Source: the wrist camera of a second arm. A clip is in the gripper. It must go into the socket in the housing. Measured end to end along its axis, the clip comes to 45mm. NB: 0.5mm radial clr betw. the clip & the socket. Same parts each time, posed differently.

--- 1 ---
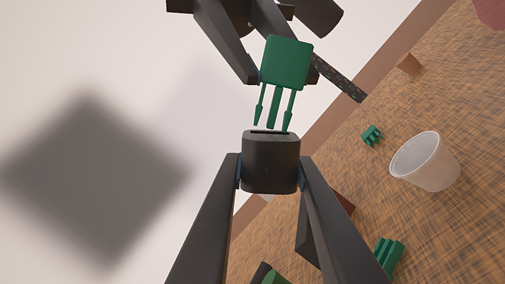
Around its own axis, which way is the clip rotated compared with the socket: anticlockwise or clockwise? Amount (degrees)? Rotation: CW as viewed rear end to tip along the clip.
1° clockwise
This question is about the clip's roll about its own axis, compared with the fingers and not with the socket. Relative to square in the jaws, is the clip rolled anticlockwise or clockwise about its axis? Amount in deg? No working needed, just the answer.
19° clockwise
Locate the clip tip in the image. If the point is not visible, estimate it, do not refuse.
(269, 128)
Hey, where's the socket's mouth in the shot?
(269, 132)

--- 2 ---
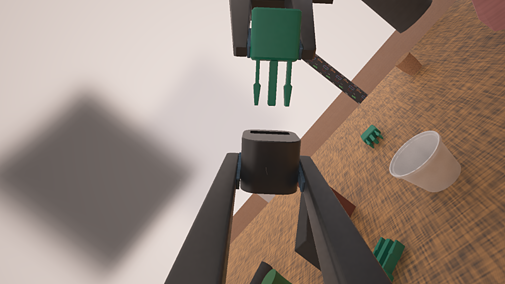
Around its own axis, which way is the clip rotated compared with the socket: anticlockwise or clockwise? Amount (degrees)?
0°
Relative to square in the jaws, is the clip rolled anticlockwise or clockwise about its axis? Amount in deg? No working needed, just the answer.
0°
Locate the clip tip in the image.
(271, 105)
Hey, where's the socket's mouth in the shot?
(269, 132)
